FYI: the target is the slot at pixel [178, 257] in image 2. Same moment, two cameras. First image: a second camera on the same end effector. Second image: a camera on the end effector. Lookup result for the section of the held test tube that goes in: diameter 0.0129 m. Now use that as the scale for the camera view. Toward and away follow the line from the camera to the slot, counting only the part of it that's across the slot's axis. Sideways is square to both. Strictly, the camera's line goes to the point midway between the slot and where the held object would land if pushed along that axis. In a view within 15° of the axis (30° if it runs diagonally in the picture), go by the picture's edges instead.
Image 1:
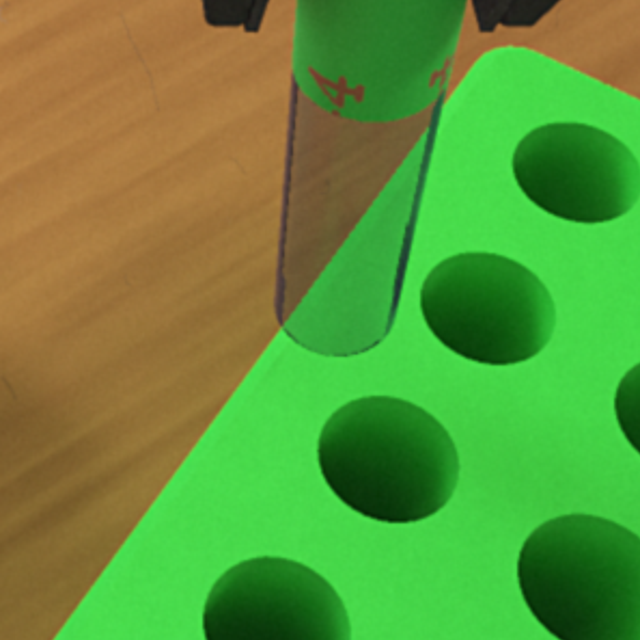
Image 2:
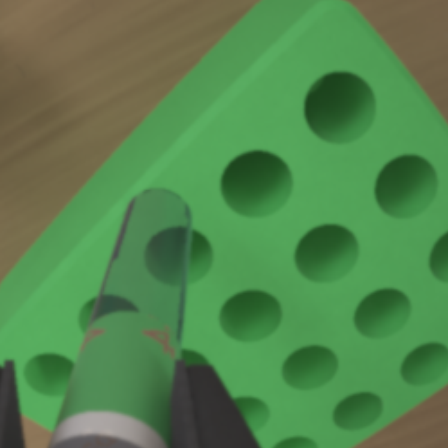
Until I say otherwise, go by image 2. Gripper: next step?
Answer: Tilt the held test tube's tail end 5.3° right, pivoting on its leading end. Move the held test tube 4 mm right and 14 mm to the far side. Then push it straight in.
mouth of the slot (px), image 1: (387, 457)
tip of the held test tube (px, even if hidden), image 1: (334, 308)
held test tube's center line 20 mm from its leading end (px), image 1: (349, 205)
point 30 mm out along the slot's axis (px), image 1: (456, 326)
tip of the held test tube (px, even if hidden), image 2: (158, 217)
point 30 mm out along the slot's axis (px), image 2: (184, 344)
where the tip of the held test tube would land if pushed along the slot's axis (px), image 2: (158, 197)
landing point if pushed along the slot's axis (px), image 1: (320, 348)
